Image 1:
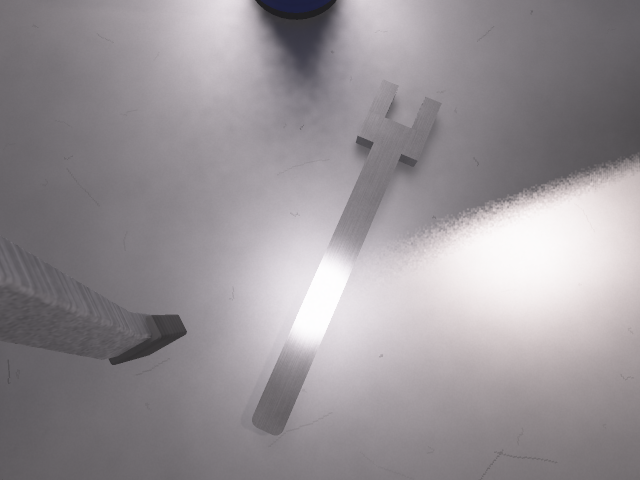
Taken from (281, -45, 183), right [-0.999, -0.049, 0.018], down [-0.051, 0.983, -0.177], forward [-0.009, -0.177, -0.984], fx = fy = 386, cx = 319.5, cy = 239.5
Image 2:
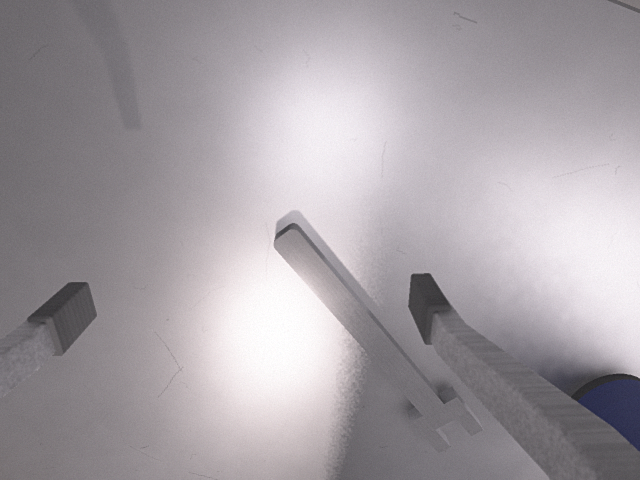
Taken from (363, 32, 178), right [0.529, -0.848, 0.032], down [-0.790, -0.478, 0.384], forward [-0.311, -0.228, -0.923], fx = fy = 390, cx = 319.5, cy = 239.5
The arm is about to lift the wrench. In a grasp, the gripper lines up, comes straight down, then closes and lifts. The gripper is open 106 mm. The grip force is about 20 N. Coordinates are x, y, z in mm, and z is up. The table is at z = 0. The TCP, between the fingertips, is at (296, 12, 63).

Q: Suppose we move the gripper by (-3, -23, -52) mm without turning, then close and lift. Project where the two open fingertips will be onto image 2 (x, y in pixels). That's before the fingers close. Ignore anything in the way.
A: (195, 267) and (417, 261)

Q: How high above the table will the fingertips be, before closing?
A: 11 mm

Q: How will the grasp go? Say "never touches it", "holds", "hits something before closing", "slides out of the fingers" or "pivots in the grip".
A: never touches it
